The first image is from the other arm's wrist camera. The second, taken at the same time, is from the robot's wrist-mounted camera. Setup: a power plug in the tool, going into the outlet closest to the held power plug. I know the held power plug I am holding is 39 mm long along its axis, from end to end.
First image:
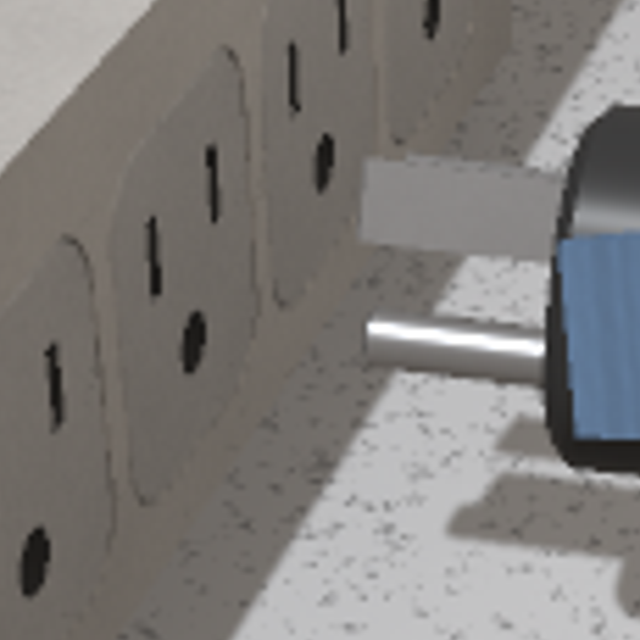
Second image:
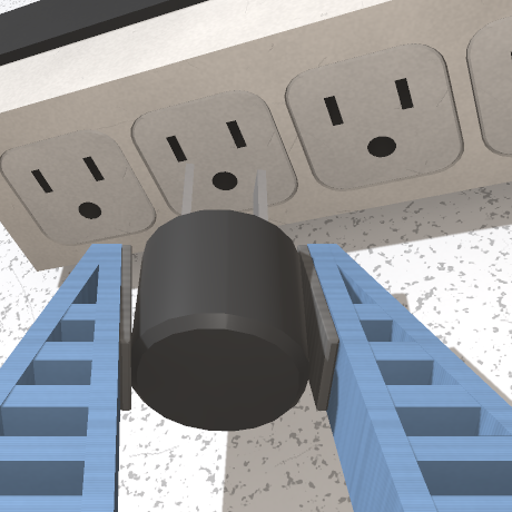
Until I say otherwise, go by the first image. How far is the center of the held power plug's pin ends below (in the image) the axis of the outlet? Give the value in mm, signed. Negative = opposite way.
-3
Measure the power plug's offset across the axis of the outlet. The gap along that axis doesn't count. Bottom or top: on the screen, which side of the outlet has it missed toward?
top
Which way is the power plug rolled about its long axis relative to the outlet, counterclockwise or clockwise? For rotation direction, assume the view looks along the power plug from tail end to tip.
clockwise
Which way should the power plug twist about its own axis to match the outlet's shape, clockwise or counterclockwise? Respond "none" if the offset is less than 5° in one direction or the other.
counterclockwise
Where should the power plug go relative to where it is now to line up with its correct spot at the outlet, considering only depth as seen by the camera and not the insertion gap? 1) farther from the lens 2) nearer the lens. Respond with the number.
2
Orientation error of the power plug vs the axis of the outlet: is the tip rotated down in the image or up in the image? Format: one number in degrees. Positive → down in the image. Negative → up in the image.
1
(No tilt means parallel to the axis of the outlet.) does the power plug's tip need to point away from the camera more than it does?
yes
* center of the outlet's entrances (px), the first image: [188, 278]
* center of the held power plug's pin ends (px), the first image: [375, 261]
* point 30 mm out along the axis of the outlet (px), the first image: [558, 333]
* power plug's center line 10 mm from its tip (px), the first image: [500, 276]
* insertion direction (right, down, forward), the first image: [-0.98, -0.16, 0.15]
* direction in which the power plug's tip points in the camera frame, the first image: [-0.98, -0.13, 0.11]
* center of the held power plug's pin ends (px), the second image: [221, 199]
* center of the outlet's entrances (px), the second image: [215, 160]
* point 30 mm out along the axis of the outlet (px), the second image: [203, 274]
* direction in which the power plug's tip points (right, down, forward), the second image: [0.11, -0.63, 0.77]
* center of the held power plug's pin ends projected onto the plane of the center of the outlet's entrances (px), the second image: [225, 149]
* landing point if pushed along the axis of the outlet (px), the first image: [200, 235]
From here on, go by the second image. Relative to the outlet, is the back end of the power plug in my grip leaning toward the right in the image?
Yes
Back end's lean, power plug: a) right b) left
a
